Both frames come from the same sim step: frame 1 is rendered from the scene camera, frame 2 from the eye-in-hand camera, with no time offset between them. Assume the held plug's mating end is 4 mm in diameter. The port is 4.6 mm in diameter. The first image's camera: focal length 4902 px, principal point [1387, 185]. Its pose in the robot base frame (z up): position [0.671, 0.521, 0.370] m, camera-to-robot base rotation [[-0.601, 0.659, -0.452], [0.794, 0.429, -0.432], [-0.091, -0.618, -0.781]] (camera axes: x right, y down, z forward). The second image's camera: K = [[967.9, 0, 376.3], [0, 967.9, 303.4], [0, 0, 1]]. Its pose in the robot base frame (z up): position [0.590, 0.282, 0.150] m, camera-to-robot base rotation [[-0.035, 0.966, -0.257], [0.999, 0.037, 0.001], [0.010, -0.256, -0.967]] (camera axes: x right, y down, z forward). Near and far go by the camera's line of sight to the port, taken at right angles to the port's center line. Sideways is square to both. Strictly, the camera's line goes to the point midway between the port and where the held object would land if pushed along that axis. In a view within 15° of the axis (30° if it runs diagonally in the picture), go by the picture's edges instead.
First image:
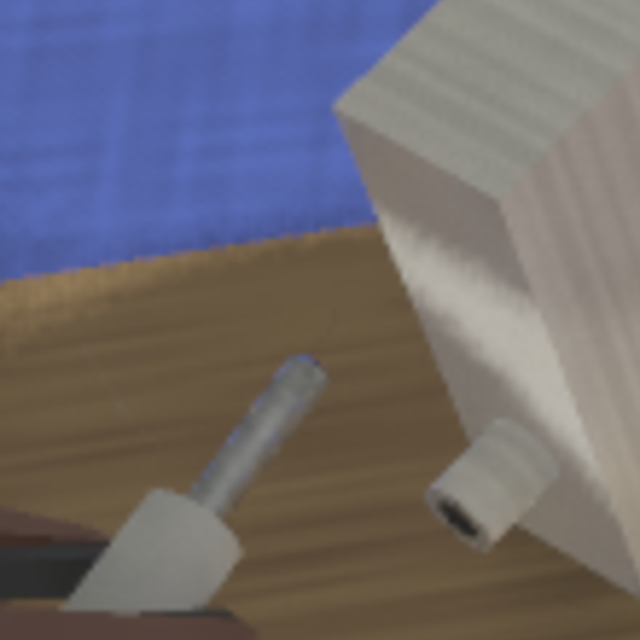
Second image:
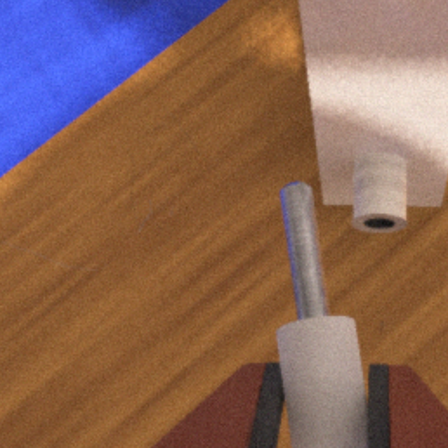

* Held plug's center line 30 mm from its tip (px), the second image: [329, 427]
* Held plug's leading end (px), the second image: [295, 186]

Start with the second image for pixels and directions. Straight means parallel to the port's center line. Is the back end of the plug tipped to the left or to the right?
right

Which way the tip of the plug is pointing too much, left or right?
It points too much to the left.
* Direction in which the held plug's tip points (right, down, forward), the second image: [-0.16, -0.96, 0.25]

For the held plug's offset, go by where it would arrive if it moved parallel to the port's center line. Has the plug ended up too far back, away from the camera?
No
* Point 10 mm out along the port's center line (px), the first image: [381, 599]
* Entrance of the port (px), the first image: [458, 519]
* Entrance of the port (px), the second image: [379, 223]
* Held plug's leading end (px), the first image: [312, 366]
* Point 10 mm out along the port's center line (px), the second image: [378, 292]
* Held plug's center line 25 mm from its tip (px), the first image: [146, 589]
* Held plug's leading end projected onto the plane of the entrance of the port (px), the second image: [295, 176]
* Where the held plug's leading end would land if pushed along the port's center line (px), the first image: [323, 355]

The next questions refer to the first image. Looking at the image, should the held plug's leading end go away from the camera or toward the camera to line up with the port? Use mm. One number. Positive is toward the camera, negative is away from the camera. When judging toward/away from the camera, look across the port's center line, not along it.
-7.6

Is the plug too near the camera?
Yes
